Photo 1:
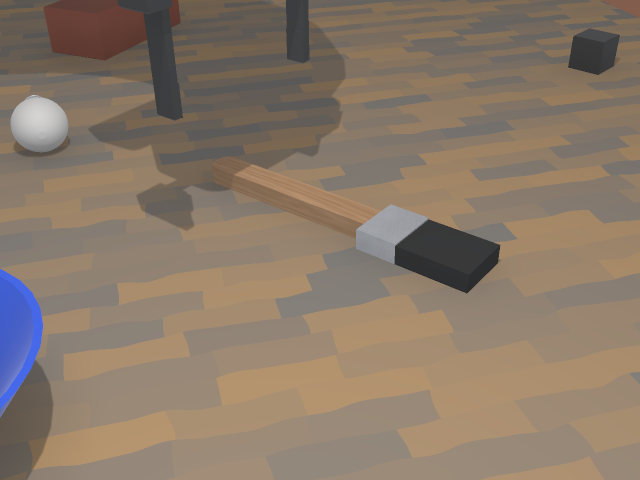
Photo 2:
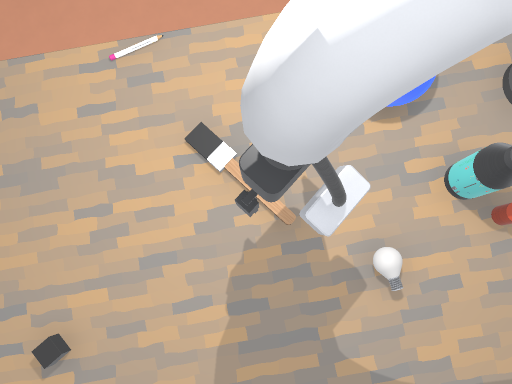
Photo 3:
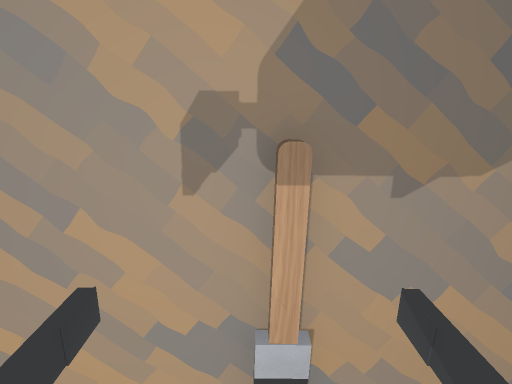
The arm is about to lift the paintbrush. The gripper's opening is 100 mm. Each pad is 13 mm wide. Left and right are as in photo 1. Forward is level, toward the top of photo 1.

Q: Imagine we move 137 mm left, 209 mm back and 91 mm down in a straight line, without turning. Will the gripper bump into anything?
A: Yes.
